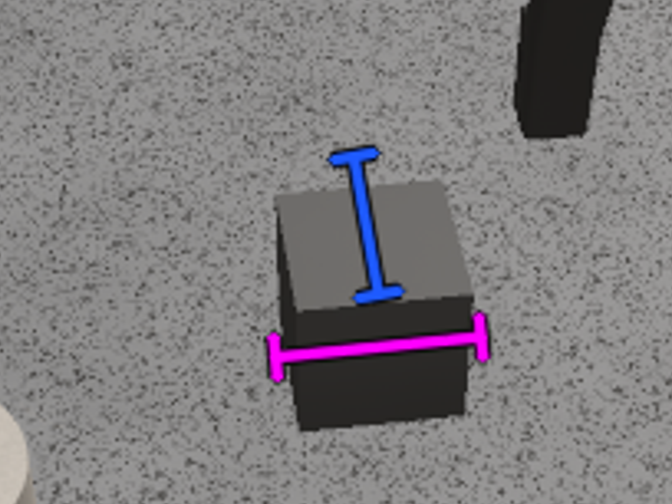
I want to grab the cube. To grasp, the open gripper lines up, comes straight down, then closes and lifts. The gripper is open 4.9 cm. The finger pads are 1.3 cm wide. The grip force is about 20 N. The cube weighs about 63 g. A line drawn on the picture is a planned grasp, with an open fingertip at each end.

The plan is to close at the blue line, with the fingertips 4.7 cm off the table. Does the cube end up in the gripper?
No.
